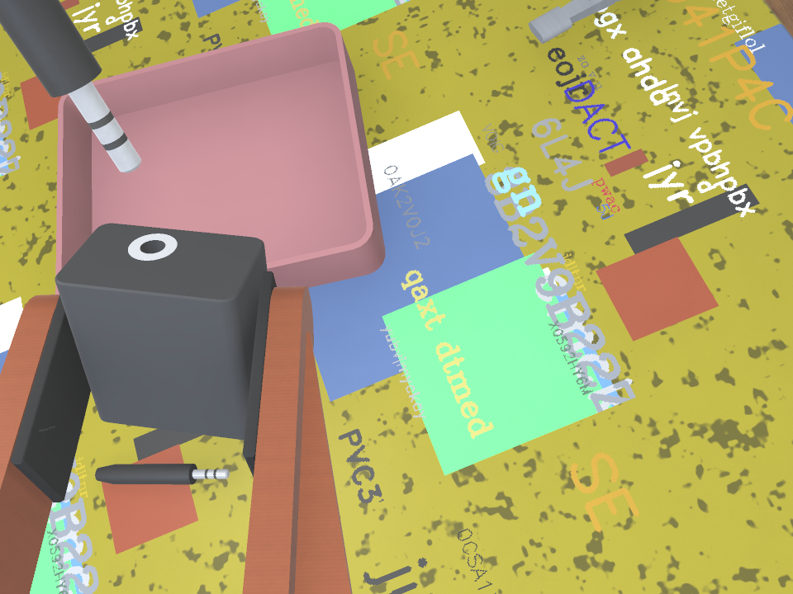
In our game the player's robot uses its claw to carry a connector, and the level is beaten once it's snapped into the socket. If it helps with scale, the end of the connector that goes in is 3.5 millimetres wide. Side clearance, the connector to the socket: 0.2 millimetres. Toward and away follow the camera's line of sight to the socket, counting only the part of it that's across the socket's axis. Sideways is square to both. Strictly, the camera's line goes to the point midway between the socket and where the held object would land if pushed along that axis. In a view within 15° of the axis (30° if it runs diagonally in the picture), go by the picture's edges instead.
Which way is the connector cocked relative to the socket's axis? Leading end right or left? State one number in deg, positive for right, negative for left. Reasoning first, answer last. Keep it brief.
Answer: Leading end at x=132, y=168
20 mm back along its center line: x=48, y=40
If it were straight, that would be at x=101, y=30
The difference has a component of 54.8 px left
At about 8.16 px/mm, that's 54.8 / 8.16 = 6.7 mm
Its tail end leans asin(6.7 / 20) = 20° that way, so its leading end points right
Final answer: 20
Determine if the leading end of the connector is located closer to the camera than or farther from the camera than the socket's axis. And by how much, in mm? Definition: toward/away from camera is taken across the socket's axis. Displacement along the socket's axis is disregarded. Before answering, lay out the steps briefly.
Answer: Leading end at x=132, y=168, socket at x=152, y=246
Gap along the axis ≈ 12.1 mm
Pushed straight in, it lands at x=147, y=237
Its miss has a component of 10.3 px farther from the camera
Scale that way ≈ 3.47 px/mm
Offset = 10.3 / 3.47 = 3.0 mm
Final answer: Farther, 3.0 mm
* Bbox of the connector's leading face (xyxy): [124, 163, 140, 172]
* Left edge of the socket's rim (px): x=139, y=249
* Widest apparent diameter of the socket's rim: 26 px
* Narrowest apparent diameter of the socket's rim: 13 px
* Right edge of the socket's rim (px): x=165, y=244
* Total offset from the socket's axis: 3.0 mm
